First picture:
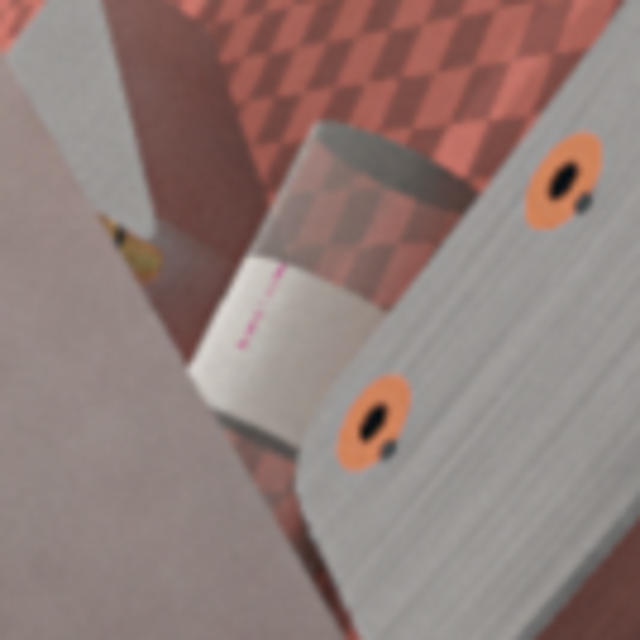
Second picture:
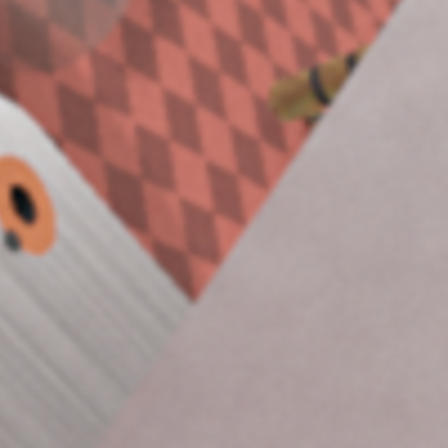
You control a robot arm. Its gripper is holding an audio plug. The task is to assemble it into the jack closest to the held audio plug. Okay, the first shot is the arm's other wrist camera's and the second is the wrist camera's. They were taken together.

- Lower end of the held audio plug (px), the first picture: [152, 269]
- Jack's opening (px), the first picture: [373, 422]
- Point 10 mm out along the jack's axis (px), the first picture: [286, 372]
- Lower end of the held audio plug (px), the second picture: [276, 105]
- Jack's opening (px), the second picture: [22, 204]
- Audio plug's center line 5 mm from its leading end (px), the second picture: [328, 84]
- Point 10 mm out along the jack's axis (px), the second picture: [115, 167]
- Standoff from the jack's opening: 25 mm
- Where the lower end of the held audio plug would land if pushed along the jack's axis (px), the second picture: [35, 204]
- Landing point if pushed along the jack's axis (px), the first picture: [378, 402]
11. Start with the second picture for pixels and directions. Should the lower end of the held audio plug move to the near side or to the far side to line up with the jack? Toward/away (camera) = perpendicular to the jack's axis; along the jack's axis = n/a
Near side
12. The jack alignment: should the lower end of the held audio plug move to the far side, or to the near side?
Near side
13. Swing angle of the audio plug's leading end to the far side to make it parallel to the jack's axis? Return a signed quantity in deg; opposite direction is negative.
0
